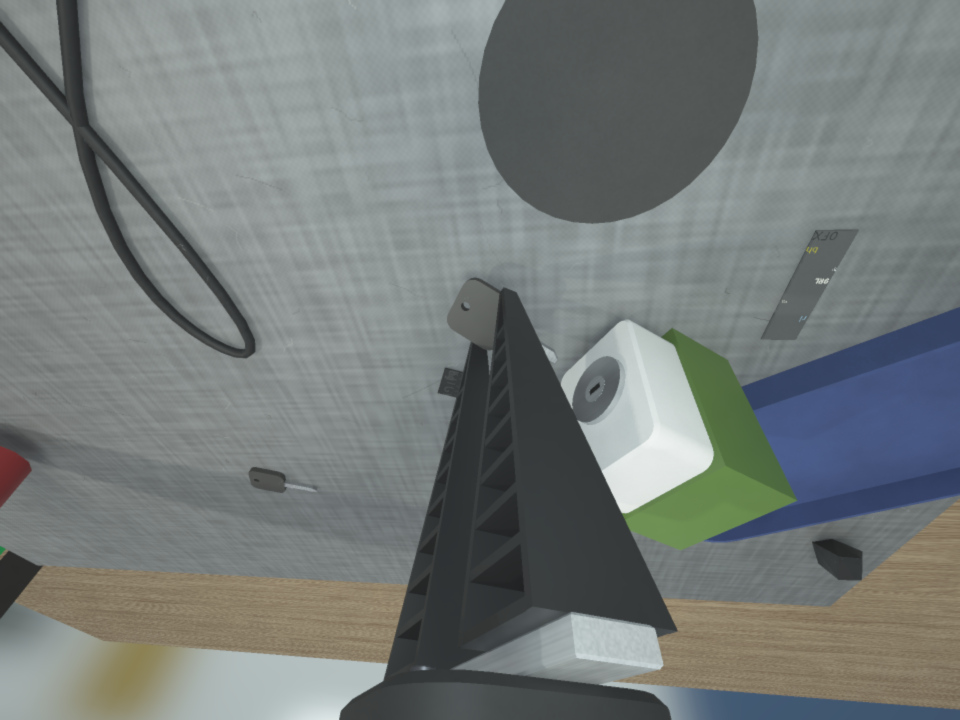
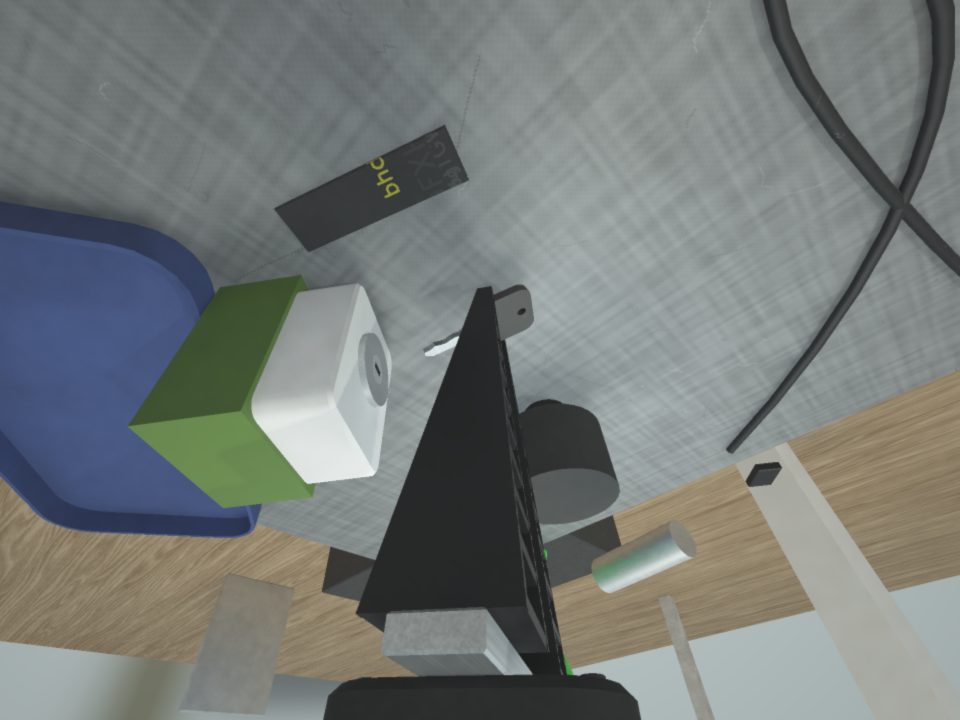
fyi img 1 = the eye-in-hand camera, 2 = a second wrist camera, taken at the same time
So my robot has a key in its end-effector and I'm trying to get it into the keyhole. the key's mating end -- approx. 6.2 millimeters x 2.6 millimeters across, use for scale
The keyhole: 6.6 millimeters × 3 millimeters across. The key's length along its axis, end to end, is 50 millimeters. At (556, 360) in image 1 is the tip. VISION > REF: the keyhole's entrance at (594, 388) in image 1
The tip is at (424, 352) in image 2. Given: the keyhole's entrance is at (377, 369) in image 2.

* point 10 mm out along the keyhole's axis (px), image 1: (575, 379)
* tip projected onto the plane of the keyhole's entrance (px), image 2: (379, 358)
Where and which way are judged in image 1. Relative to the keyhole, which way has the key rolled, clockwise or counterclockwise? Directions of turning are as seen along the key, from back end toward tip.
counterclockwise
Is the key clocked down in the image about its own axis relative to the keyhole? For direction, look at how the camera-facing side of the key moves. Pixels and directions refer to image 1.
no
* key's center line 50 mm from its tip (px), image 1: (457, 299)
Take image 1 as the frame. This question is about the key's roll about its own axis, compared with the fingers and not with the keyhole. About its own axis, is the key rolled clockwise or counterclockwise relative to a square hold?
counterclockwise
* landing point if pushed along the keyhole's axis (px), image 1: (592, 378)
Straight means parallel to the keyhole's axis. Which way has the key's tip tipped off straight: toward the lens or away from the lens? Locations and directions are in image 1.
Toward the lens, by 18.0°.
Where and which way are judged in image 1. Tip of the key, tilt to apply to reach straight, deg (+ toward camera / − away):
-18.0°
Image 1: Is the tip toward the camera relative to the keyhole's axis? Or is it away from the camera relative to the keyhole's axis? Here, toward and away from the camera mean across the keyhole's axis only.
away
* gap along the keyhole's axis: 20 mm
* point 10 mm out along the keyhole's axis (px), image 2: (401, 366)
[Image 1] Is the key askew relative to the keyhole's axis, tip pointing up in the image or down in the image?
down
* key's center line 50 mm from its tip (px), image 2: (529, 304)
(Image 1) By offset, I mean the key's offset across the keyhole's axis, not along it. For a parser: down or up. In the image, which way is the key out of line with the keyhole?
up
